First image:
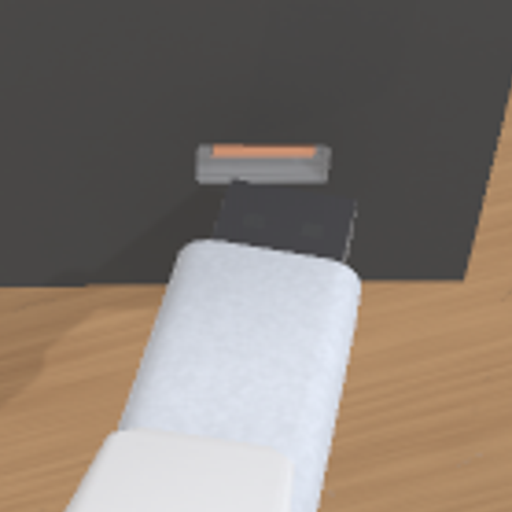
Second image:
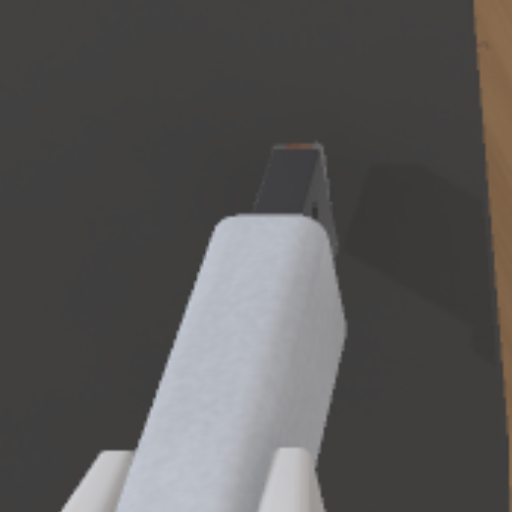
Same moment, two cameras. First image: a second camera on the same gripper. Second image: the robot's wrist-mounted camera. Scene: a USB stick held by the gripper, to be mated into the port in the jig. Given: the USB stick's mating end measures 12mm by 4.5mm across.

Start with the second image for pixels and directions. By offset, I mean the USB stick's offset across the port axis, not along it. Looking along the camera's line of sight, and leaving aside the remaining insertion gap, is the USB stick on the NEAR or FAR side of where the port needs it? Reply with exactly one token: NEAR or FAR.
NEAR

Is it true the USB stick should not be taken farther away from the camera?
No

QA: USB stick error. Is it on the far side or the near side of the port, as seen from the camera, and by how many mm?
Near side, 2.6 mm

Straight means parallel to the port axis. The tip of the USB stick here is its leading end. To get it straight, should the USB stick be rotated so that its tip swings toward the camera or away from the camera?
Away from the camera

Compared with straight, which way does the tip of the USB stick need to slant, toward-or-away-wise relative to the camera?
Away from the camera
